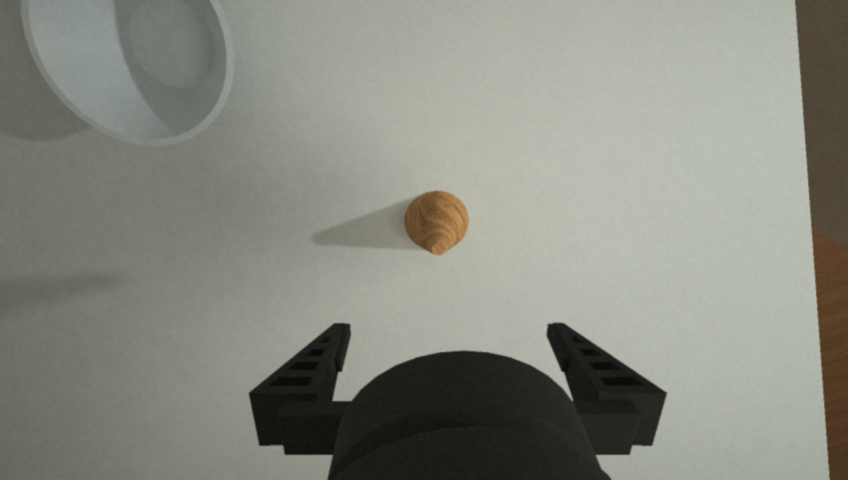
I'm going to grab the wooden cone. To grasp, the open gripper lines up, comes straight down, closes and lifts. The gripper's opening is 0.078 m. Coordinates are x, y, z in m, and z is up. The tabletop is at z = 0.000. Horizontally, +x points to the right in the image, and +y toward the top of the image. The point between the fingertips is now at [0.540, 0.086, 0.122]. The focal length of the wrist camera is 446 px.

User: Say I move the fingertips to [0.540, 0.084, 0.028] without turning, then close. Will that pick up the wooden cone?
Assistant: Yes.

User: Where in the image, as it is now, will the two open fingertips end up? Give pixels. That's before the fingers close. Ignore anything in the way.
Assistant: [374, 239] and [506, 239]

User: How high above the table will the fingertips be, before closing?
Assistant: 0.028 m

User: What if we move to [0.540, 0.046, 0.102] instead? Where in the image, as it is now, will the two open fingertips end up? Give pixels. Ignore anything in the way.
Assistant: [363, 373] and [527, 373]

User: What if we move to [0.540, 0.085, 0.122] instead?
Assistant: [350, 330] and [546, 330]
